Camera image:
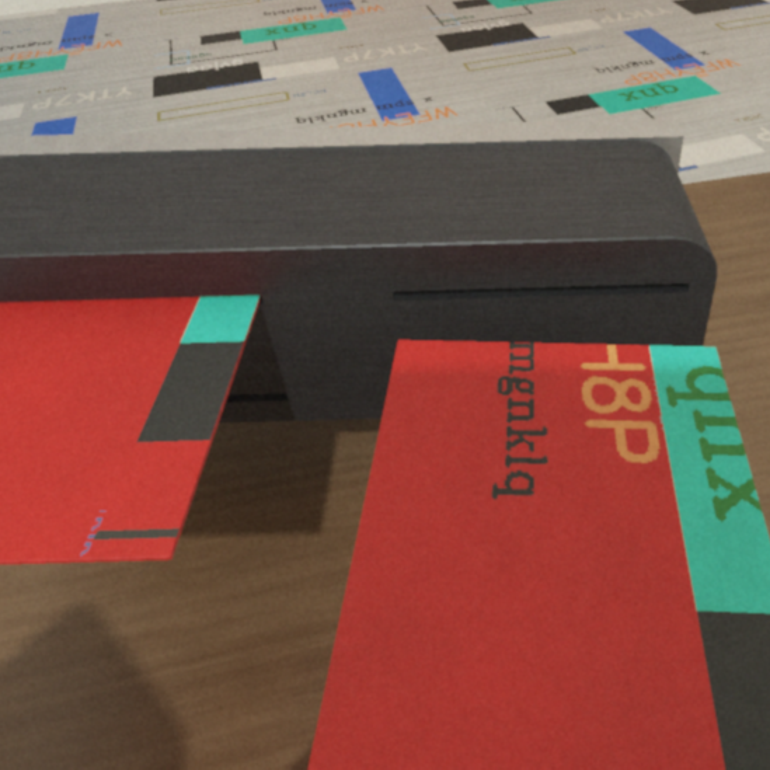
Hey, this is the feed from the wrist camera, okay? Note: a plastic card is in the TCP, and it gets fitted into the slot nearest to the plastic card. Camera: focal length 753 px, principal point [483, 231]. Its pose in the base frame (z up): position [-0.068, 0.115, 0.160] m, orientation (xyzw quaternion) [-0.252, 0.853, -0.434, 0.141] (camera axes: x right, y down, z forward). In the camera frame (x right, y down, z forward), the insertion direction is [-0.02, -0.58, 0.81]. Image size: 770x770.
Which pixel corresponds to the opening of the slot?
[540, 291]
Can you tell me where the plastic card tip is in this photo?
[554, 344]
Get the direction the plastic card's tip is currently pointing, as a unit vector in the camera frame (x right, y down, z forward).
[0.05, -0.57, 0.82]
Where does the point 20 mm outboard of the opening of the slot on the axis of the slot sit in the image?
[550, 370]
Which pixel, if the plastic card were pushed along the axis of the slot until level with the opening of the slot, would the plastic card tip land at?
[547, 290]
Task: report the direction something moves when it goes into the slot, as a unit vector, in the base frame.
[0.57, -0.82, 0.00]
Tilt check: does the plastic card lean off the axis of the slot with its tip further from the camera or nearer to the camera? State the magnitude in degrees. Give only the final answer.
Further, 1°
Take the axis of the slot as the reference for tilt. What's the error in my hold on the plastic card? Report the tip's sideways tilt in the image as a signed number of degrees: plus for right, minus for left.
4°
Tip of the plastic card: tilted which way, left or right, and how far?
4° to the right
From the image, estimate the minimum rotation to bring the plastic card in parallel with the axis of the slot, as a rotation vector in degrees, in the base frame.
[-1, 0, 4]
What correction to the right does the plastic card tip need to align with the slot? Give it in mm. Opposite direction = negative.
-1
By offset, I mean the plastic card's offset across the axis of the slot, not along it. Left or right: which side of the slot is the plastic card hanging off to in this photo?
right
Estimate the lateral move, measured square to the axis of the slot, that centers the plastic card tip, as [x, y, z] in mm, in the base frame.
[1.1, 0.7, -0.2]
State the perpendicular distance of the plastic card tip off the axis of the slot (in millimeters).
1 mm
